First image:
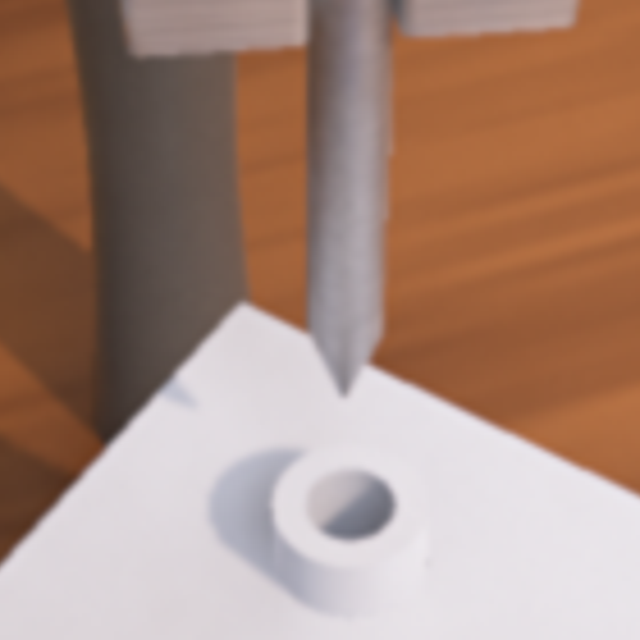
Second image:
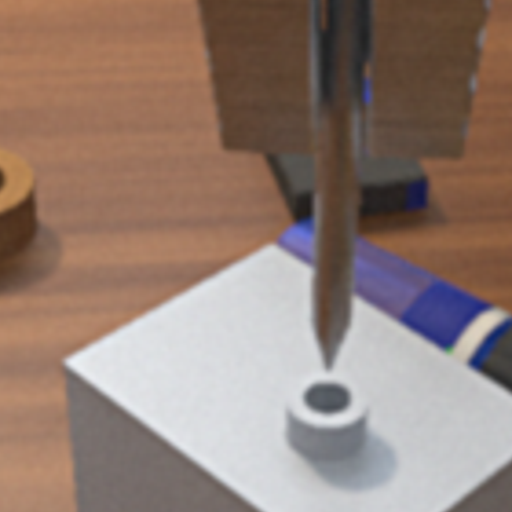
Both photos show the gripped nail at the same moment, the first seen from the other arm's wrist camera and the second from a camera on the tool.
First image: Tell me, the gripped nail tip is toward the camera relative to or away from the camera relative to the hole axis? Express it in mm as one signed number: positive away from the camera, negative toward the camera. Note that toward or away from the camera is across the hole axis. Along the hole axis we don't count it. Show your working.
The first image: tip at (344, 393), hole at (350, 504)
The second image: tip at (328, 370), hole at (327, 397)
Let g be the gap along the axis, d the offset away from the first image's camera, and s the offset to the right in the first image
s ≈ -0.4 mm
In the first image it looks 6.5 mm out along the axis: 0.6 g + 0.8 d = 6.5
In the second image it looks 2.9 mm out along the axis: 0.74 g - 0.66 d + 0.11 s = 2.9
Solving: g = 6.7 mm, d = 3.1 mm
=> 3.1
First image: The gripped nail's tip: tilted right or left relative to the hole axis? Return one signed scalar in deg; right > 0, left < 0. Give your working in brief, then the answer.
Tip at (344, 393)
30 mm back along its center line: (350, 31)
If it were straight, that would be at (344, 10)
The difference has a component of 5.8 px right
At about 20.09 px/mm, that's 5.8 / 20.09 = 0.3 mm
Its rear end leans asin(0.3 / 30) = 1° that way, so its tip points left
=> -1
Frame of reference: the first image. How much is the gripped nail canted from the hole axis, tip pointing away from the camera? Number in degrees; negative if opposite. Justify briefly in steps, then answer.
Tip at (344, 393)
30 mm back along its center line: (350, 31)
If it were straight, that would be at (344, 10)
The difference has a component of 20.7 px toward the camera
At about 13.57 px/mm, that's 20.7 / 13.57 = 1.5 mm
Its rear end leans asin(1.5 / 30) = 3° that way, so its tip points away from the camera
=> 3
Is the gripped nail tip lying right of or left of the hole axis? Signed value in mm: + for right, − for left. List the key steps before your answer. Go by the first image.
Tip at (344, 393), hole at (350, 504)
Gap along the axis ≈ 6.7 mm
Pushed straight in, it lands at (344, 463)
Its miss has a component of 6.7 px left
Scale that way ≈ 16.82 px/mm
Offset = 6.7 / 16.82 = 0.4 mm
=> -0.4
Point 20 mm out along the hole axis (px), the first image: (351, 279)
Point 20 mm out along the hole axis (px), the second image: (335, 251)
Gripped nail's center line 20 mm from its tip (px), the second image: (336, 209)
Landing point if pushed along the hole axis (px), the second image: (325, 416)
